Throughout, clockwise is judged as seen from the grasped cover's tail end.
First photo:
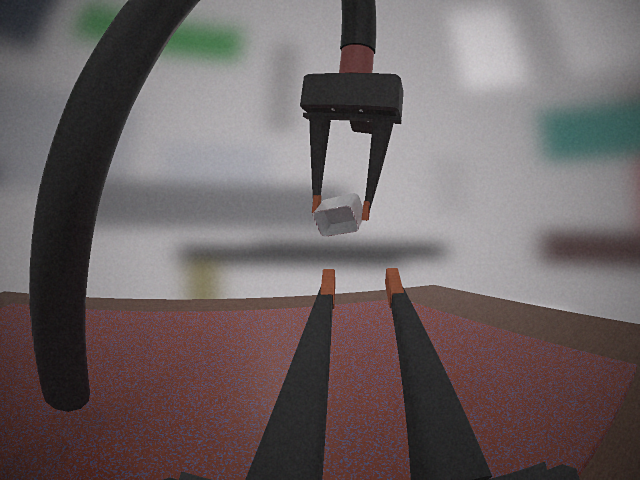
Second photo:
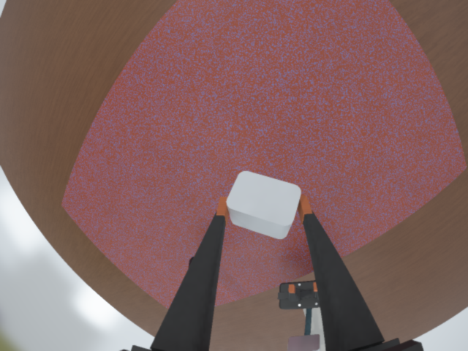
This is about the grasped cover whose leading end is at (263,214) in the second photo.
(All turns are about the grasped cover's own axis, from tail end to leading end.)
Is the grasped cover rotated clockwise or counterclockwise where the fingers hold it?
Clockwise

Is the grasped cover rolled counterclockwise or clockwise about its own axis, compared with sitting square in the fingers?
Clockwise
